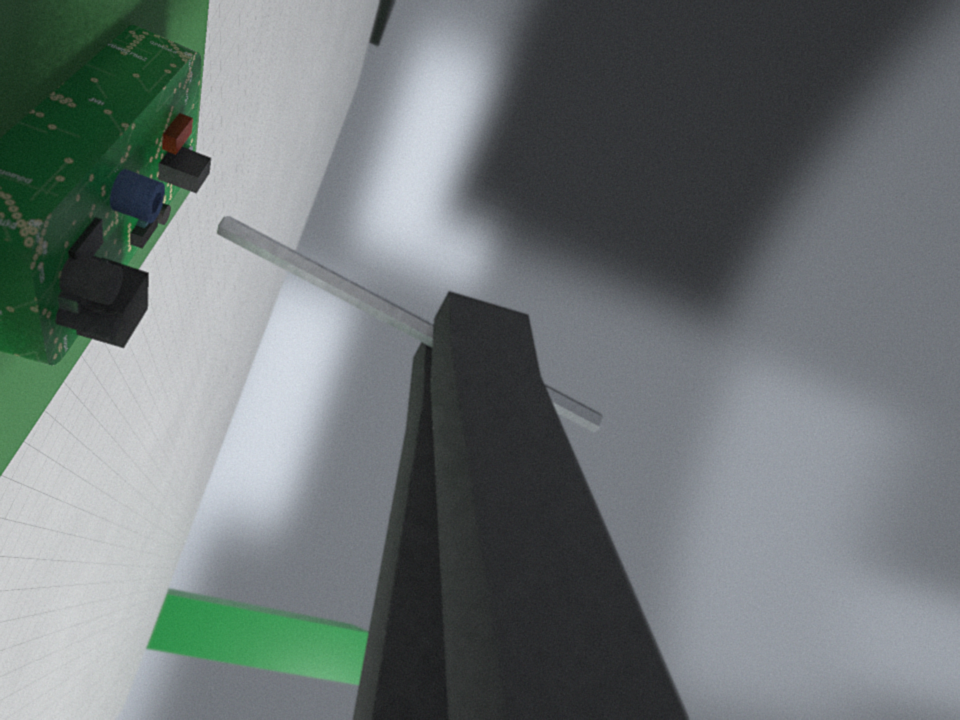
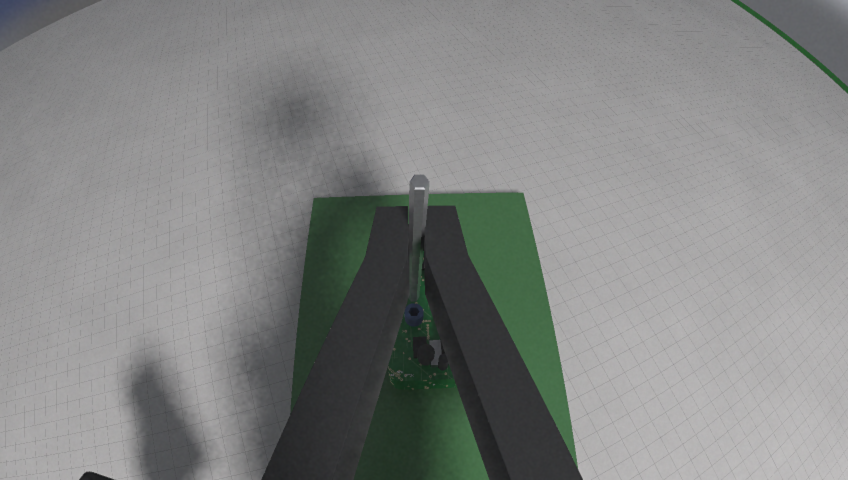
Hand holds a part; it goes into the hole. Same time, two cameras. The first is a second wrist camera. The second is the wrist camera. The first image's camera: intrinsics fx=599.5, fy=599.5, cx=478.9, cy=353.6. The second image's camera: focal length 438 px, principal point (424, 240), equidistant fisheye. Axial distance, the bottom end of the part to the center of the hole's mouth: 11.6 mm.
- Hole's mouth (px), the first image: (156, 202)
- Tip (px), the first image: (222, 224)
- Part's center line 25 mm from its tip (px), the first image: (341, 287)
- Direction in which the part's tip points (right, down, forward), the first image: [-0.87, -0.46, -0.14]
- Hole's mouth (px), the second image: (413, 311)
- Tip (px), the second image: (413, 297)
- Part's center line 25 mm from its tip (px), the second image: (414, 275)
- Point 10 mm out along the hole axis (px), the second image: (413, 300)
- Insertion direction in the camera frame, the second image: [-0.01, 0.59, 0.81]
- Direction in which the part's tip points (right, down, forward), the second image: [-0.04, 0.41, 0.91]
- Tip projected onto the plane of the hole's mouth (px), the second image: (413, 310)
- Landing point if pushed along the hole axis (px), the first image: (157, 201)
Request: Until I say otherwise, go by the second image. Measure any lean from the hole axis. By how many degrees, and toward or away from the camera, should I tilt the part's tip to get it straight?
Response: 12 degrees, toward the camera.
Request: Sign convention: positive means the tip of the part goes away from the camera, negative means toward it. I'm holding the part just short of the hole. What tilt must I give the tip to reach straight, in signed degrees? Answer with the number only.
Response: -12
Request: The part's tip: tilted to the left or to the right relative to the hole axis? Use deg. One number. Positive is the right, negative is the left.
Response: -1
